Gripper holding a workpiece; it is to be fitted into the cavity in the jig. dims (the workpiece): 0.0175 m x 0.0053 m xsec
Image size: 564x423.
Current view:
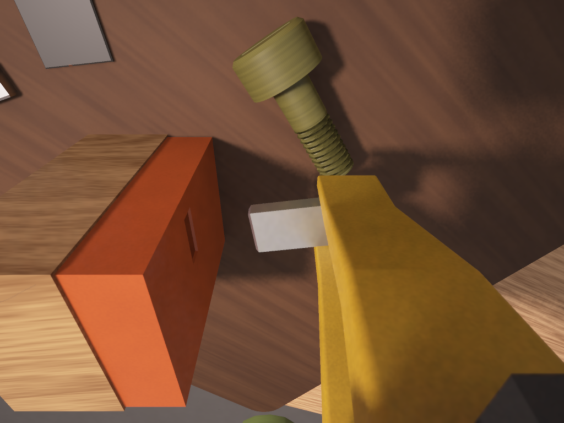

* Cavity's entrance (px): (191, 236)
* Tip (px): (252, 229)
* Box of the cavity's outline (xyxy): [185, 210, 197, 262]
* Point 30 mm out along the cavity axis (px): (274, 236)
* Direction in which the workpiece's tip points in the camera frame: [-0.99, 0.11, 0.07]
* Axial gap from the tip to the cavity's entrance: 22.1 mm
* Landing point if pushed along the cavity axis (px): (190, 229)

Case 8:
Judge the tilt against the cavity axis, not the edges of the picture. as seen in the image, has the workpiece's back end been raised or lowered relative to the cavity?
it's been raised.

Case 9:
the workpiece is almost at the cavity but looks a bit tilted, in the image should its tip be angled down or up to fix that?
its tip should be angled up.

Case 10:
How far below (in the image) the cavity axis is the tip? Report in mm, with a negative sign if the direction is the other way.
-2.6

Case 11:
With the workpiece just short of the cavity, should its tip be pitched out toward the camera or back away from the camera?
Out toward the camera

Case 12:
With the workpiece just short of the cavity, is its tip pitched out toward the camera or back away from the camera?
Back away from the camera
